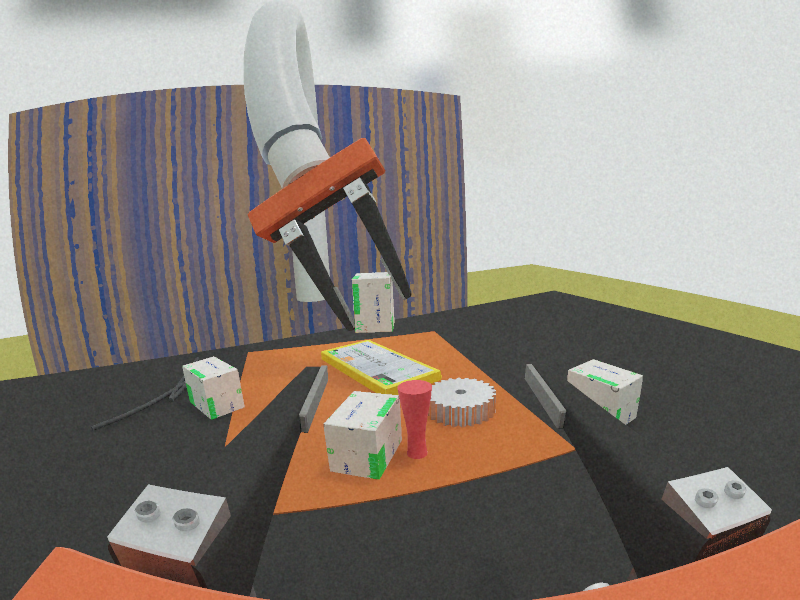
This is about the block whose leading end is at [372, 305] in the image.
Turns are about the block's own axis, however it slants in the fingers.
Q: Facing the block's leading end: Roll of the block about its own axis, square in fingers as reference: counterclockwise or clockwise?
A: clockwise
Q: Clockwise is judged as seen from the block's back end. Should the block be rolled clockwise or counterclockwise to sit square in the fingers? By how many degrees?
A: clockwise, 28 deg
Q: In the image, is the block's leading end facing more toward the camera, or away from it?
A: toward
